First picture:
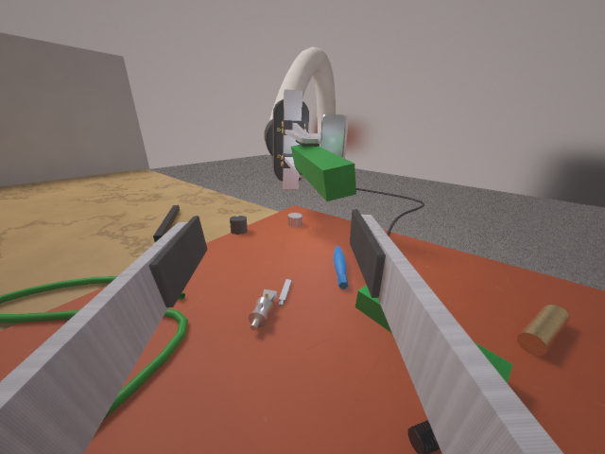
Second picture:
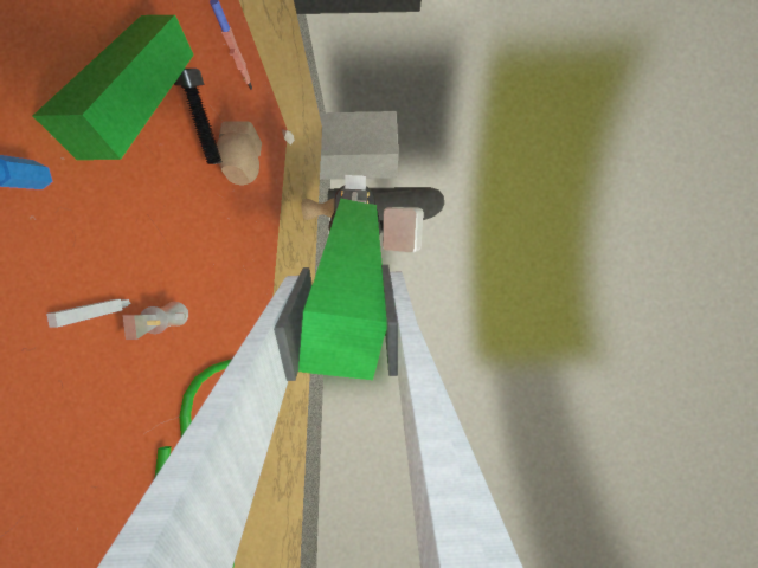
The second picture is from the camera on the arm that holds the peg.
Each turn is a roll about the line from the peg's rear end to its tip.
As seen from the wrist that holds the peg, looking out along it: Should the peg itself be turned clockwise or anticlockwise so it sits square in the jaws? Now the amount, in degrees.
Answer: Anticlockwise, 13°

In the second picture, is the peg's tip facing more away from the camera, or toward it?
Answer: Away

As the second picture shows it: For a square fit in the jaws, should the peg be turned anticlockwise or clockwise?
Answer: Anticlockwise

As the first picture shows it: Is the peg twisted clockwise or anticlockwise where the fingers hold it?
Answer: Anticlockwise

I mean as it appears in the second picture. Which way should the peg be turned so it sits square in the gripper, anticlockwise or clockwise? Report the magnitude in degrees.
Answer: Anticlockwise, 13°
